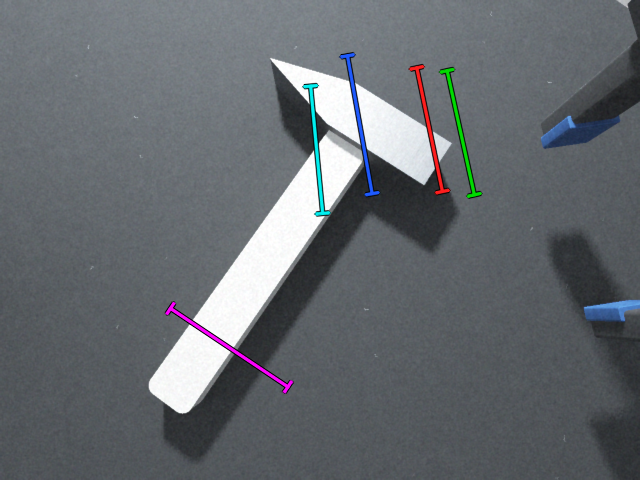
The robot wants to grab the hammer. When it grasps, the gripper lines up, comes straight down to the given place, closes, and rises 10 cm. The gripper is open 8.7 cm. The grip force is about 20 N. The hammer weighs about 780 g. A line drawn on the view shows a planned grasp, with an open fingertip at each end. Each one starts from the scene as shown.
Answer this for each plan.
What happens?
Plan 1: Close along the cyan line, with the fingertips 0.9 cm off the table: A finger hits the hammer on the way in.
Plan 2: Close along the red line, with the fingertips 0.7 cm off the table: It slips out as the fingers close.
